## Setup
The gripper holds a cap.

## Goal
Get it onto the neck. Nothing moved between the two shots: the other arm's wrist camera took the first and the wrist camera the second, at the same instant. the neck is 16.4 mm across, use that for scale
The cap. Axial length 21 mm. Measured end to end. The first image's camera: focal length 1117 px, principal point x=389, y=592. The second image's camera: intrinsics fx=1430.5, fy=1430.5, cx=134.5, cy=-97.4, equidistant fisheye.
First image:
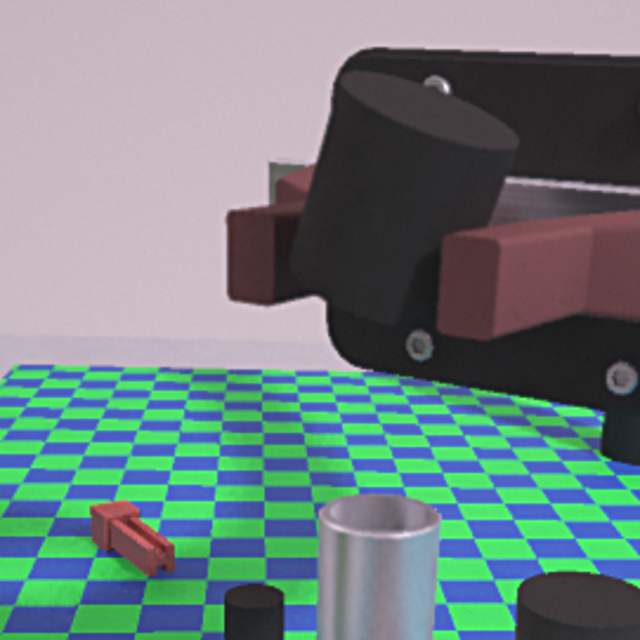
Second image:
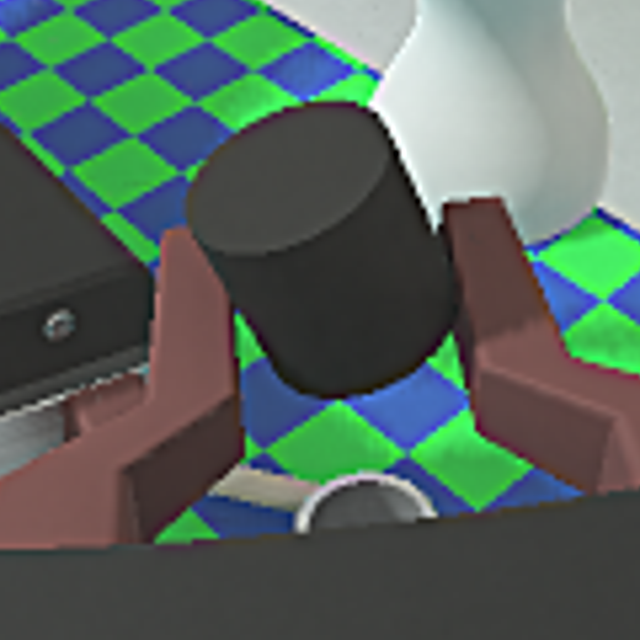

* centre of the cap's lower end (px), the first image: x=372, y=287
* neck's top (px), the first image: x=380, y=512
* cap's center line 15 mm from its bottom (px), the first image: x=412, y=165
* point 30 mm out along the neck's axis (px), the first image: x=391, y=284
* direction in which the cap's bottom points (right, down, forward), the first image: [-0.31, 0.76, 0.58]
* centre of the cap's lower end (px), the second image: x=364, y=321
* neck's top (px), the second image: x=366, y=526
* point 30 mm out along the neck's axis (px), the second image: x=369, y=354
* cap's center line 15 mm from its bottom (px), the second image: x=310, y=219
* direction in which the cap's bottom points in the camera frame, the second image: [0.43, 0.81, 0.40]
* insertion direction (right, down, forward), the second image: [0.10, 0.86, 0.49]
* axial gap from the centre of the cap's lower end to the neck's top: 30 mm
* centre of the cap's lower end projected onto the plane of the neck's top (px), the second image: x=363, y=496
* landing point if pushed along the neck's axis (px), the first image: x=363, y=522
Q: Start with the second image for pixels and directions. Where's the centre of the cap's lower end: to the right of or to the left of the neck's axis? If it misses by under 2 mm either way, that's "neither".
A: neither
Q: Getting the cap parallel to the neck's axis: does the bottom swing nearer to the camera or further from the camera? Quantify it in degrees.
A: 1° further
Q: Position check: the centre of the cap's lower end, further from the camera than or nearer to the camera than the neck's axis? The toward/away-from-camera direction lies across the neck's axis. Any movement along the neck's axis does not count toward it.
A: further
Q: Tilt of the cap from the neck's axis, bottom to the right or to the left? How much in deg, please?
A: 20° right
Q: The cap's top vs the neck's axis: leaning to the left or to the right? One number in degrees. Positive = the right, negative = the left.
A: -20
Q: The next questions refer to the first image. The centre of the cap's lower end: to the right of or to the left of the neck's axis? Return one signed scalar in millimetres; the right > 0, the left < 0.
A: -2
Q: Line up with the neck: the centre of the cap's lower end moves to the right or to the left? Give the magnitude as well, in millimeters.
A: 2 mm right
